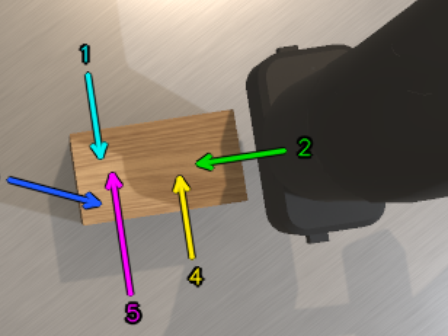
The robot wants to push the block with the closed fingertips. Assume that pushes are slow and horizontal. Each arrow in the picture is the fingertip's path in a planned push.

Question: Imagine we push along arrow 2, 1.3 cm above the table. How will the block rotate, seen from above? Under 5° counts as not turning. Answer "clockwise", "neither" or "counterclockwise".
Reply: neither
